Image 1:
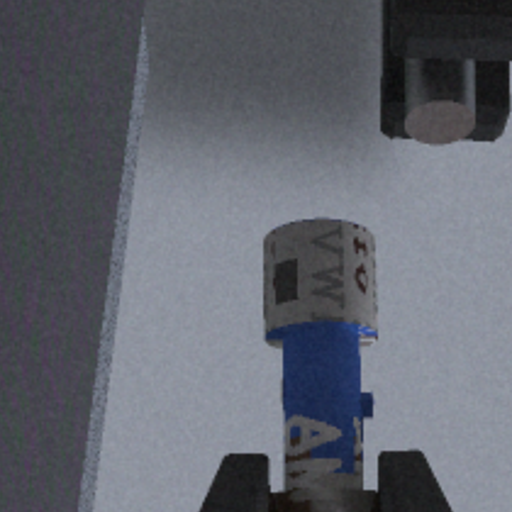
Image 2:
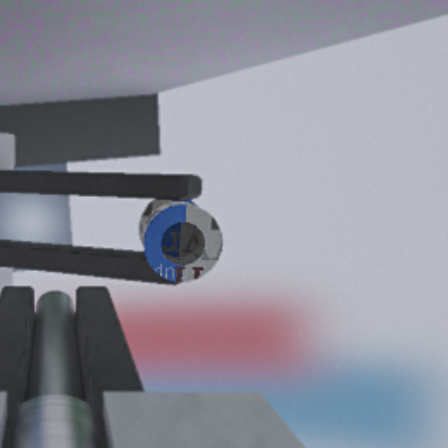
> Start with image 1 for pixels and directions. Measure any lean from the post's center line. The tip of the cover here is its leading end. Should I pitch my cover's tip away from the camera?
Yes.
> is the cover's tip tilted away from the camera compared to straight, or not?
no
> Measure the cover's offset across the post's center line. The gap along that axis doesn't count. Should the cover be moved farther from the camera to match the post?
No
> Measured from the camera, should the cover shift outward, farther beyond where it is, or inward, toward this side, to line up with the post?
Inward
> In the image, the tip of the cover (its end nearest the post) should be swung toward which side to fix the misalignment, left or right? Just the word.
right
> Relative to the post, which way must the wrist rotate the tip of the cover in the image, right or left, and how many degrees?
Right, 2 degrees
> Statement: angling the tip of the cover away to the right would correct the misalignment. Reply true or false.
true
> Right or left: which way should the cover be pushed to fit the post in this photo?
It should be pushed to the right.
